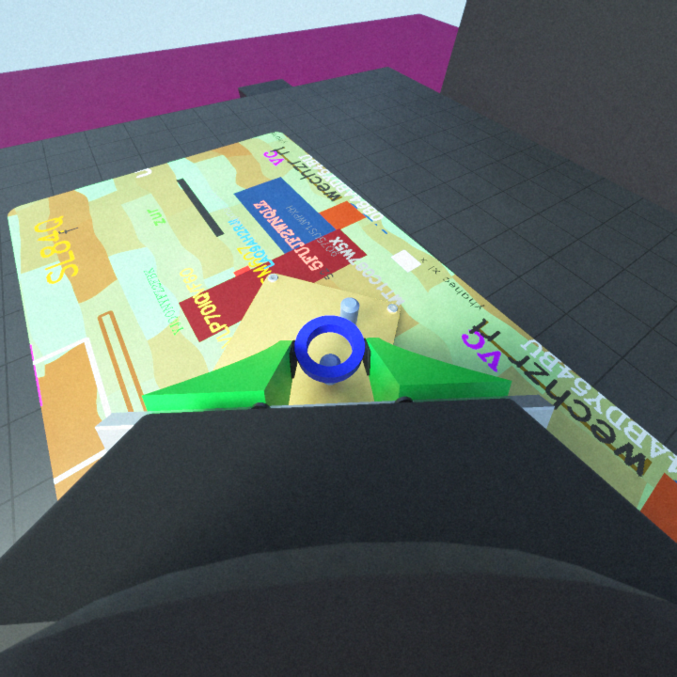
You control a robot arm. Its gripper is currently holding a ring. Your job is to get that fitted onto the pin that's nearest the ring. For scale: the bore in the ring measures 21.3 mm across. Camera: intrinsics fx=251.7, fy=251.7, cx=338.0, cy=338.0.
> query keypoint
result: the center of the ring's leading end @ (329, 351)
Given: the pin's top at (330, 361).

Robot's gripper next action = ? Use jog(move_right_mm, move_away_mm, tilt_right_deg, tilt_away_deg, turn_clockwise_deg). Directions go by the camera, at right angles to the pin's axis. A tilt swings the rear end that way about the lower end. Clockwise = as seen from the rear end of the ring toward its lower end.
jog(0.1, -3.8, 0, 0, 0)
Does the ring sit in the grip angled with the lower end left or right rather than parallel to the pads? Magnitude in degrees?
0 degrees
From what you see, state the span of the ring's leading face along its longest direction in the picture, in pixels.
66 px
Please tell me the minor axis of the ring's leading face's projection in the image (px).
60 px
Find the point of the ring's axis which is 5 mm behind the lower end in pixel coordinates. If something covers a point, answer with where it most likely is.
(329, 346)
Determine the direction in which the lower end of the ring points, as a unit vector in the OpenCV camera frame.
[-0.03, 0.48, 0.88]
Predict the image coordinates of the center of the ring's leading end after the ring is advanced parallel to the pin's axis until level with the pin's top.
(329, 354)
